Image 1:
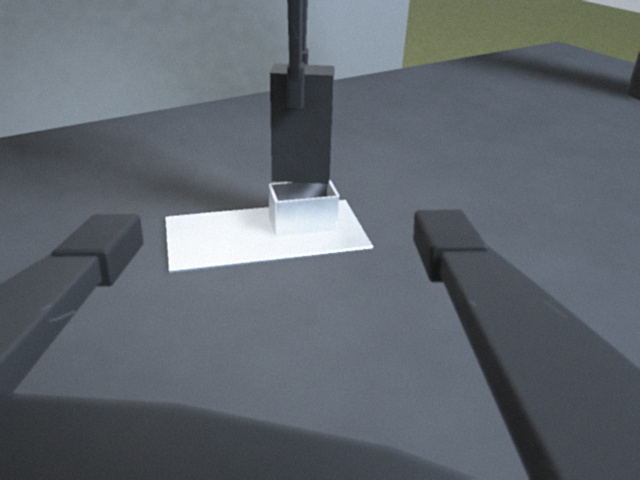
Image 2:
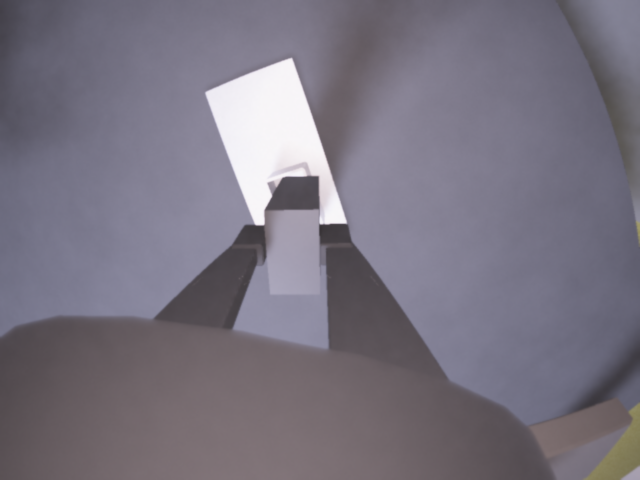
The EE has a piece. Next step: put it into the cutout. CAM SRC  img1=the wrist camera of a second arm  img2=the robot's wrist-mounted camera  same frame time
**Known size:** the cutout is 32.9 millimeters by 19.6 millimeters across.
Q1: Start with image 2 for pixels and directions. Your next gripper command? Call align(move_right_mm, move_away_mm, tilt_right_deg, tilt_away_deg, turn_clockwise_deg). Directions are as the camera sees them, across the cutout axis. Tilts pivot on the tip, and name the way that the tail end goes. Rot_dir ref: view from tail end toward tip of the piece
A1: align(-3.7, 2.9, -2, 1, -17)
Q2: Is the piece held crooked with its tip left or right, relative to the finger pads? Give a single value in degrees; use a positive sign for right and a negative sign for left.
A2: 0
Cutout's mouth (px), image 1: [303, 190]
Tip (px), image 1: [301, 175]
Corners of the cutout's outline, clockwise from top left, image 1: [271, 184], [327, 179], [336, 195], [277, 201]
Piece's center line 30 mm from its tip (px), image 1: [302, 123]
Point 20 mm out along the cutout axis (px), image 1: [304, 157]
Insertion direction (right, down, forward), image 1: [-0.04, 0.84, 0.54]
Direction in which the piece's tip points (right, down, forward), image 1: [-0.03, 0.86, 0.52]
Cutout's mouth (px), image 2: [294, 205]
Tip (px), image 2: [301, 206]
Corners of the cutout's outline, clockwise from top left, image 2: [266, 182], [302, 170], [322, 228], [287, 238]
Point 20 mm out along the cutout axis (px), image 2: [290, 218]
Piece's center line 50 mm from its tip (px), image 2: [294, 244]
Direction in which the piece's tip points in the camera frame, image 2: [0.00, -0.37, 0.93]
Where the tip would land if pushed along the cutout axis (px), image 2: [303, 202]
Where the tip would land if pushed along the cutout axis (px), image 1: [301, 186]
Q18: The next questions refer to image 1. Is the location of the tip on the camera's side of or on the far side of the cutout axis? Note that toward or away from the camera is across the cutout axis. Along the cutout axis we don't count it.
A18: Far side
